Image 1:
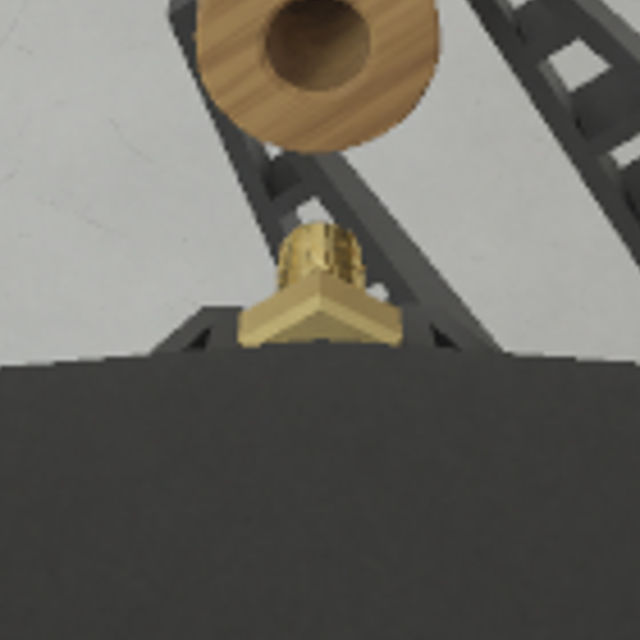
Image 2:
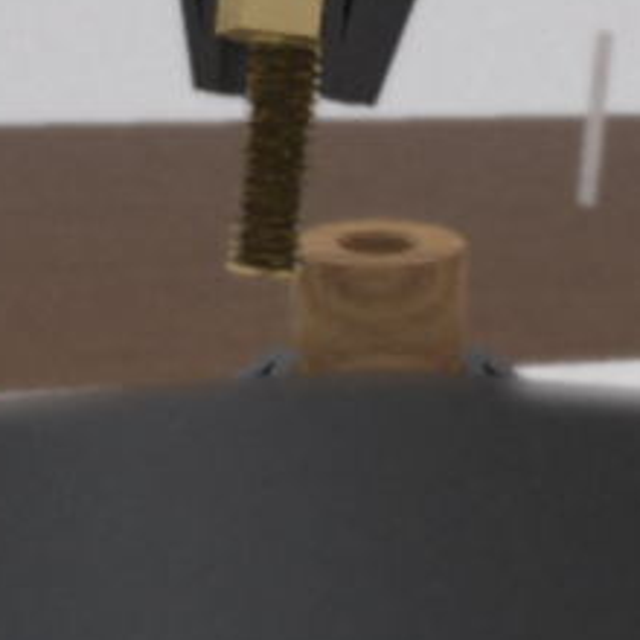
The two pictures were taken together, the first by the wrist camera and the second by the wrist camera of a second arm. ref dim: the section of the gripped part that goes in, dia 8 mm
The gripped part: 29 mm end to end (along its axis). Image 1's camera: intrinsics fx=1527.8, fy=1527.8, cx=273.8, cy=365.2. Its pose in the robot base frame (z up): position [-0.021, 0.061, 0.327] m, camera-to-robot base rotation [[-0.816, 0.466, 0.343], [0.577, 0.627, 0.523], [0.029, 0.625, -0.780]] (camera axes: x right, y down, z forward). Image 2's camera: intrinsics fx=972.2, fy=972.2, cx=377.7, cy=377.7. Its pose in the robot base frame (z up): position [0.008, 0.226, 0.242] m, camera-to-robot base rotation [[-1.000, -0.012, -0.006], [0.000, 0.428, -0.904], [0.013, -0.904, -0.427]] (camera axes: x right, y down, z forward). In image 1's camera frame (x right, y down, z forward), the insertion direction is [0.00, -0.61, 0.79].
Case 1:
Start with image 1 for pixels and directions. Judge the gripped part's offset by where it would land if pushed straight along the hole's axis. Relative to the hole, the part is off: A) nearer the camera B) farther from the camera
B
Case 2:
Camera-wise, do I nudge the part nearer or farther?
nearer
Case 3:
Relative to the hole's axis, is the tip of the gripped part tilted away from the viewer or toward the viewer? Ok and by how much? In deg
15° away
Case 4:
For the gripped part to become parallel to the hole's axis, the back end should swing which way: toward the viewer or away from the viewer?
Away
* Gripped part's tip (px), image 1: [320, 259]
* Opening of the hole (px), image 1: [318, 47]
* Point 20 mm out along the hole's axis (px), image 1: [324, 165]
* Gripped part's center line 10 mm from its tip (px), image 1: [320, 297]
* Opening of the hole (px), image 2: [378, 241]
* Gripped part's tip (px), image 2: [264, 272]
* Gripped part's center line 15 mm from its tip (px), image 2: [280, 122]
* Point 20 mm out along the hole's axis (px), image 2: [378, 66]
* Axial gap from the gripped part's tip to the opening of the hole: 2 mm
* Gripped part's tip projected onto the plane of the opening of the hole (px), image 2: [265, 287]
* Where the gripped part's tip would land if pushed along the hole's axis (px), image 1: [320, 250]
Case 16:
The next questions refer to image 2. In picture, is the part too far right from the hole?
No
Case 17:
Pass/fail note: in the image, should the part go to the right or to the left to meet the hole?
To the right
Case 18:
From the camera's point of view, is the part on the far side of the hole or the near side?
The near side
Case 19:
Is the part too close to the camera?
Yes.
